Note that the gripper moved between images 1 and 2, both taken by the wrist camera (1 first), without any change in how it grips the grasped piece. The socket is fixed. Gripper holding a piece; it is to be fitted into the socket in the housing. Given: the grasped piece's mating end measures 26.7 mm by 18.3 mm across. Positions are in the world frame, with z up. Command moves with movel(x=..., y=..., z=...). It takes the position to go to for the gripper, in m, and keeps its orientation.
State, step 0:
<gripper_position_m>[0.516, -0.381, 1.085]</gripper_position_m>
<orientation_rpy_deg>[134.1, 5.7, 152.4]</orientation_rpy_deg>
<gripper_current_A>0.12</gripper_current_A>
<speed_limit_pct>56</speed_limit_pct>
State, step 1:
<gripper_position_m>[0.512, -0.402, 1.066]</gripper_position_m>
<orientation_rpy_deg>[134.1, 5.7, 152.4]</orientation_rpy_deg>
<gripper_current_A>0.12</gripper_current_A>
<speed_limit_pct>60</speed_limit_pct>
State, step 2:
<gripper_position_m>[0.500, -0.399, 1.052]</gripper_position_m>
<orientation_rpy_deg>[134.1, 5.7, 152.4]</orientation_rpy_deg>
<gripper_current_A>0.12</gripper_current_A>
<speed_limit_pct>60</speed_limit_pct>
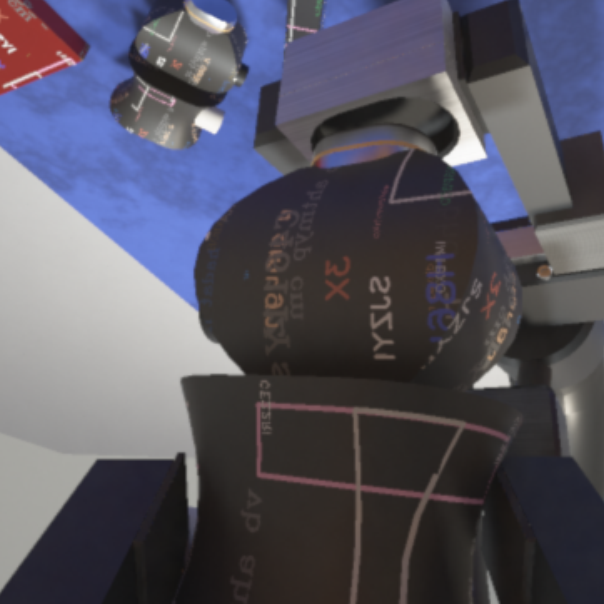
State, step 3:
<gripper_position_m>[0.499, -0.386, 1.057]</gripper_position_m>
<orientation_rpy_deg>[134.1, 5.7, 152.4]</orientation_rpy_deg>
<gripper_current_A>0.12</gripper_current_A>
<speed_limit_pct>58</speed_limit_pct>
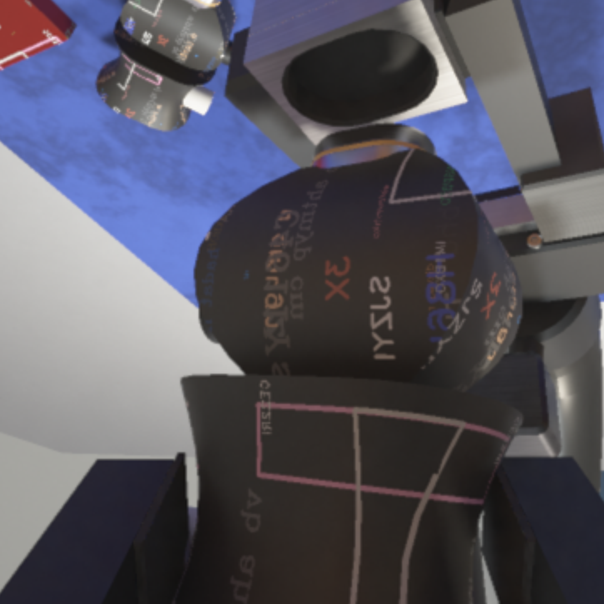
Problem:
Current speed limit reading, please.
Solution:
58%
